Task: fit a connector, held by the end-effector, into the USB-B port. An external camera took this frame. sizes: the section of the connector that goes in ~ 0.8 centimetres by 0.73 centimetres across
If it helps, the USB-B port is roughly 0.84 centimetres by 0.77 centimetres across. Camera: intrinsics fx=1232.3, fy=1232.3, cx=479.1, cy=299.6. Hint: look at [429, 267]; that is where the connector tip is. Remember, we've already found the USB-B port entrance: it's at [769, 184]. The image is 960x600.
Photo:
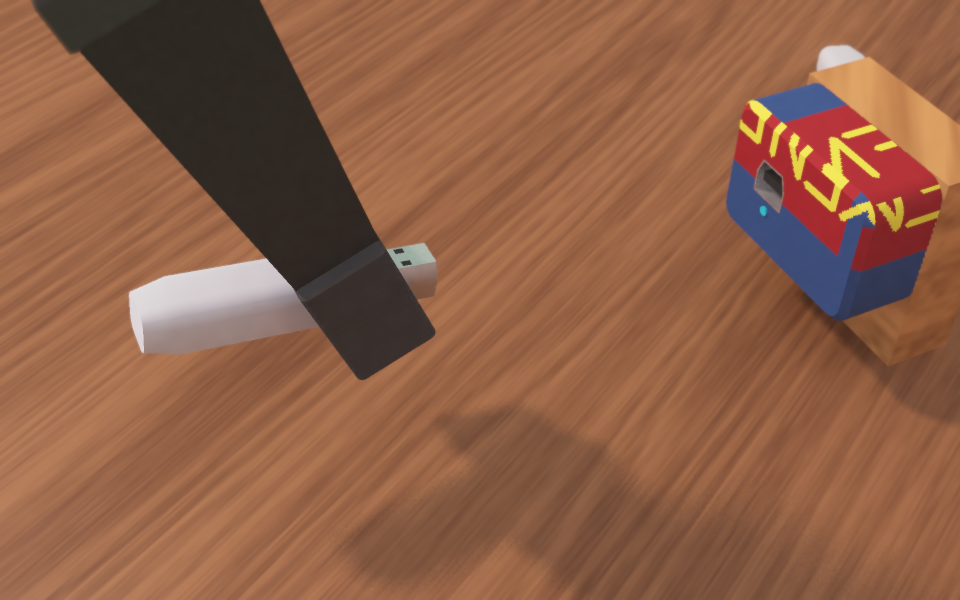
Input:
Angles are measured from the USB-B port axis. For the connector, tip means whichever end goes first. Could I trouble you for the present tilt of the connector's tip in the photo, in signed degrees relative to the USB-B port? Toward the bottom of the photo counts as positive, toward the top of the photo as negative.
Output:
+6°

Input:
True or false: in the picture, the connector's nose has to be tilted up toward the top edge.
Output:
True

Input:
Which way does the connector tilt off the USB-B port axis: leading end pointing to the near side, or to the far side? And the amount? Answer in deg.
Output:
5° to the far side

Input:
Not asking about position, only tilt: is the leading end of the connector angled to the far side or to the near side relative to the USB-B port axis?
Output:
far side

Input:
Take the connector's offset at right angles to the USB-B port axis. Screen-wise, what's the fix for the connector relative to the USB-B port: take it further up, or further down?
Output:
Take it further down on the screen.

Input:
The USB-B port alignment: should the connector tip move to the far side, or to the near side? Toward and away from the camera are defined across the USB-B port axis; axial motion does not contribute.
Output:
near side

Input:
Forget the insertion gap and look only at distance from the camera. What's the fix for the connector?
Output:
Move it toward the camera.
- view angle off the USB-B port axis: 57°
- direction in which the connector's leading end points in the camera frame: [0.89, -0.18, 0.41]
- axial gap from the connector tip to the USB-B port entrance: 73 mm
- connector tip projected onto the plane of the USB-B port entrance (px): [758, 168]
